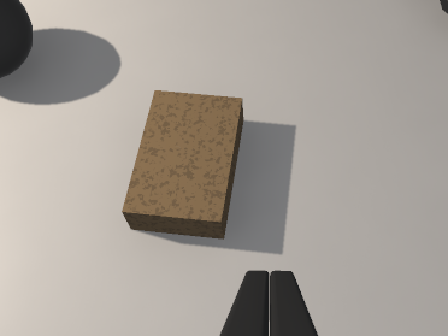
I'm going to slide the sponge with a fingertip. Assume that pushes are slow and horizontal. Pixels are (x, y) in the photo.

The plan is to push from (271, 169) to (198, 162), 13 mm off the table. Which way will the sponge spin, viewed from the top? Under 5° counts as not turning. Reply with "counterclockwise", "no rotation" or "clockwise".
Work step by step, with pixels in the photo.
In the photo, it goes mostly left.
The center of mass is at (188, 161).
The push's line passes through the center of mass.
Pushing left, through the center of mass, slides it with almost no turn.
Answer: no rotation
